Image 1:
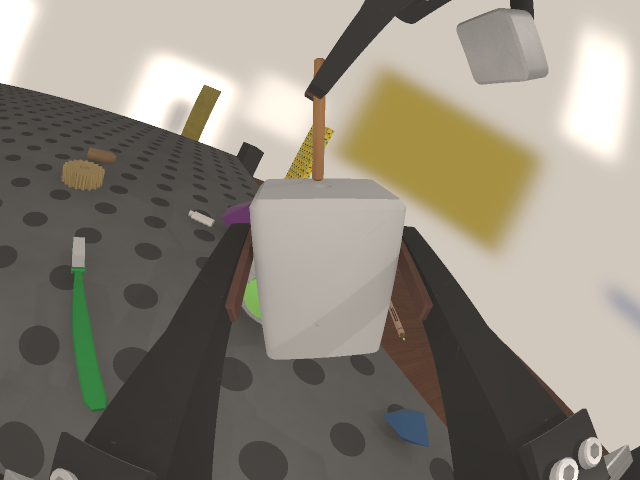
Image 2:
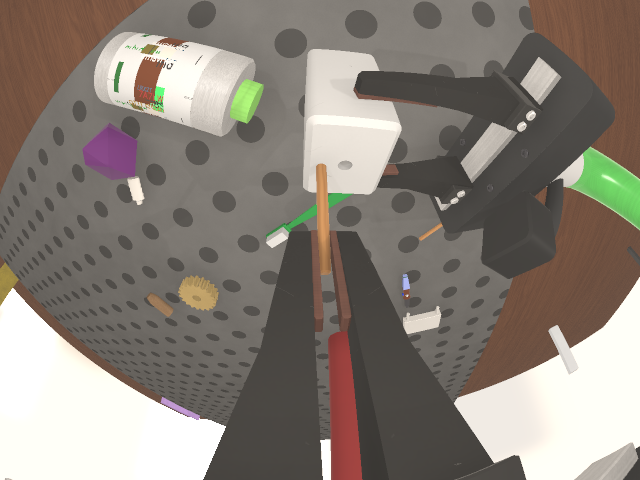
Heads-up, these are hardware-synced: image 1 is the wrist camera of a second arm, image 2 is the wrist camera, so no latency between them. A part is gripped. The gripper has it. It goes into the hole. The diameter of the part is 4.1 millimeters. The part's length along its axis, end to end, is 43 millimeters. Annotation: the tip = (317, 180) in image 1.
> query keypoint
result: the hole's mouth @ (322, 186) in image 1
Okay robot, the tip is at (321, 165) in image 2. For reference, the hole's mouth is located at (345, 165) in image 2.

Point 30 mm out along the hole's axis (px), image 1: (324, 91)
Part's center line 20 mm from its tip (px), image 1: (318, 123)
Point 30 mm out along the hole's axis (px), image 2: (351, 234)
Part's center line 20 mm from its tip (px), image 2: (322, 209)
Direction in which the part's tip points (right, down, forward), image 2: [-0.02, -0.91, 0.41]
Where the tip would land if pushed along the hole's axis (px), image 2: (321, 165)
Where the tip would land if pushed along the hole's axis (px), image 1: (317, 180)
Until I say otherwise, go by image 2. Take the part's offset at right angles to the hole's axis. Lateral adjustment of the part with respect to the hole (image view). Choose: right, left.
Right
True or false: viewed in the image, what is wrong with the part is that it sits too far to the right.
False
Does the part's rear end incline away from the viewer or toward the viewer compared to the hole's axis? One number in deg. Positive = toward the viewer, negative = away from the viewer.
0
